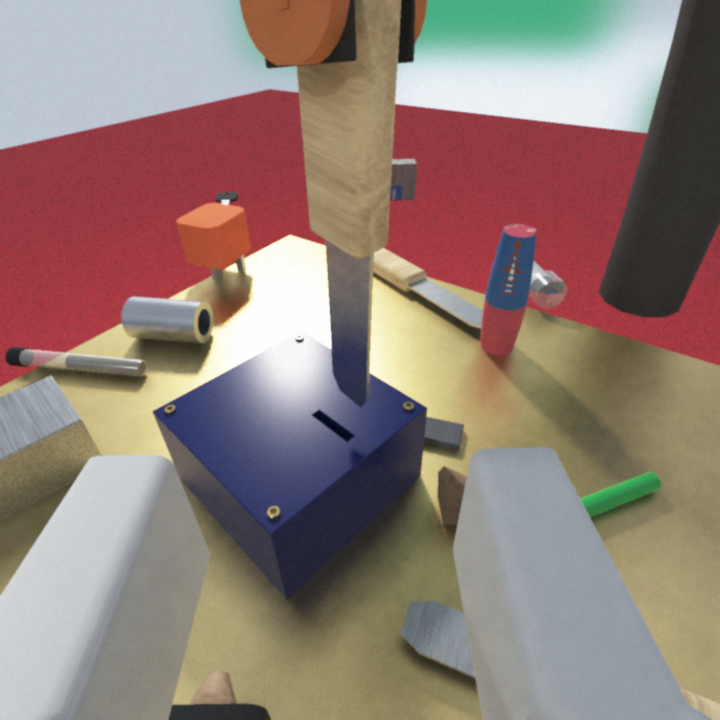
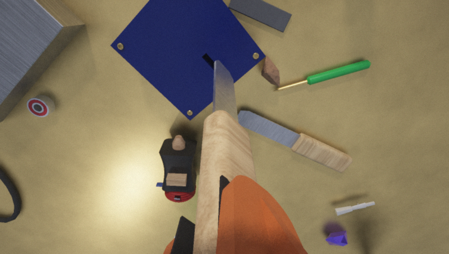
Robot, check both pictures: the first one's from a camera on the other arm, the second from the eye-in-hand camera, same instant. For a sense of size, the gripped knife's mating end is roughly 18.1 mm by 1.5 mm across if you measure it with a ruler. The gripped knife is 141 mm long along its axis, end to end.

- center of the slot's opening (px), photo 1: (332, 425)
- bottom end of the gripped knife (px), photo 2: (223, 66)
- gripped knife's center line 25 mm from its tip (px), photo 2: (224, 82)
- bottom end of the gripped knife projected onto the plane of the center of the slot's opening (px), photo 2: (223, 62)
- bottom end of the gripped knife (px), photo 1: (350, 398)
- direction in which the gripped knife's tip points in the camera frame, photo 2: [-0.02, -0.60, 0.80]
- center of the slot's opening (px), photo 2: (213, 65)
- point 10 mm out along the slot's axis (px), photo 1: (331, 406)

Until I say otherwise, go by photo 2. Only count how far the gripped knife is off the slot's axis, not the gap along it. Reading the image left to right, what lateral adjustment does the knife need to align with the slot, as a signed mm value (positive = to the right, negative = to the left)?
-7.6 mm

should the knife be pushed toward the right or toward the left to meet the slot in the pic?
toward the left
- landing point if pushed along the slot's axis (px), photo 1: (351, 420)

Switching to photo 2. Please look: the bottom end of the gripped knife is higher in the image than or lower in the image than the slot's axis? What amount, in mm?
higher, 2.1 mm

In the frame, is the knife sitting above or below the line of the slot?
Above

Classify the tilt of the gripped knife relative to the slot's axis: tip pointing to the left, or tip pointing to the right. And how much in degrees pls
left, 0.7°

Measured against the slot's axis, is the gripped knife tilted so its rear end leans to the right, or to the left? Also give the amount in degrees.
right, 0.7°

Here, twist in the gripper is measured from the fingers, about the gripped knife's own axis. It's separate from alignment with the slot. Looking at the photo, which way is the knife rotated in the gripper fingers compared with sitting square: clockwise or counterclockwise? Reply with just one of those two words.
clockwise

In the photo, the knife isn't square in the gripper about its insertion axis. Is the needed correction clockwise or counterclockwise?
Counterclockwise
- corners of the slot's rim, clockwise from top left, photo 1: (311, 414), (319, 409), (355, 435), (347, 442)
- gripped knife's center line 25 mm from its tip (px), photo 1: (350, 354)

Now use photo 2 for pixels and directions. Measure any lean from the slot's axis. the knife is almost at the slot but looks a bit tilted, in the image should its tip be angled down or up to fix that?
its tip should be angled down.

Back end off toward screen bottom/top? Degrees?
Toward screen bottom, 9.7°
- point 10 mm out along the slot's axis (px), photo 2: (213, 68)

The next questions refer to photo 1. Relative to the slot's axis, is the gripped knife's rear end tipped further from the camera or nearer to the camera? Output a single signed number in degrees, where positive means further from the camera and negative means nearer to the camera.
-9.7
